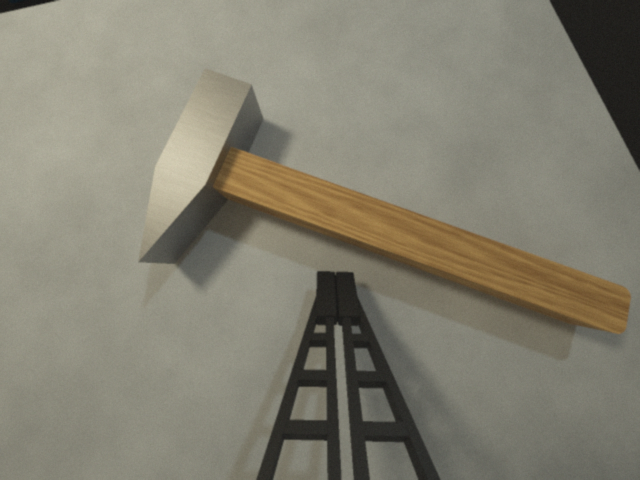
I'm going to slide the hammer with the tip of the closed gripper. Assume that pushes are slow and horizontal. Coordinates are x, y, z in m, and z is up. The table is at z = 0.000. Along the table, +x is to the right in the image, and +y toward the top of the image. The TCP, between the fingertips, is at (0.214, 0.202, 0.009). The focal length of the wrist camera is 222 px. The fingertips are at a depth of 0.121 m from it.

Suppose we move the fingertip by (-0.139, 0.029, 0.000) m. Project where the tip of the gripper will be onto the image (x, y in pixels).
(83, 223)

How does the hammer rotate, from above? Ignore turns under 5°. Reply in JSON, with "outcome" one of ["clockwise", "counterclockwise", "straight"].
{"outcome": "clockwise"}
